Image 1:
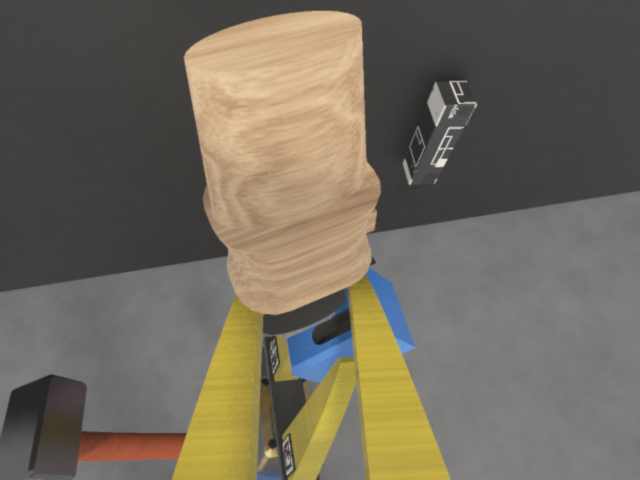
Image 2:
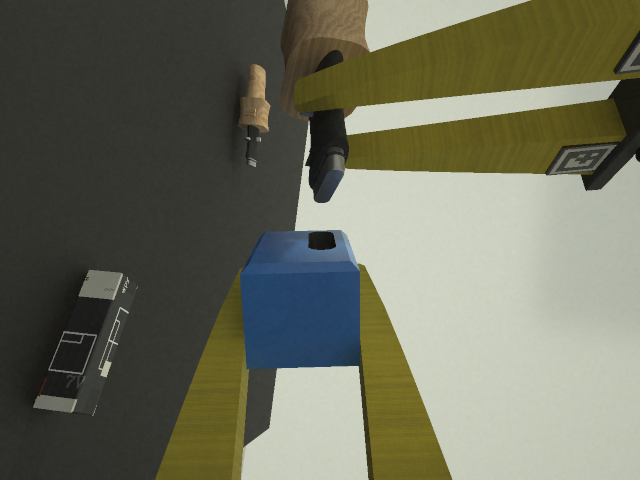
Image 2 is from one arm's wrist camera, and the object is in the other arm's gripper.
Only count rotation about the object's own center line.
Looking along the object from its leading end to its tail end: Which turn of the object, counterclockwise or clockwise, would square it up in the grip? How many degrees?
Counterclockwise, 23°
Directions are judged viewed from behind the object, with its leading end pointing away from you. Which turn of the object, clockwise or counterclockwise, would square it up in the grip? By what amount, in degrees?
Clockwise, 23°
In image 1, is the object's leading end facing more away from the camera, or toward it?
Away
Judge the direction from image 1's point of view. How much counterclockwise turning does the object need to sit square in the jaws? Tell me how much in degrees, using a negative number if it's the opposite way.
-23
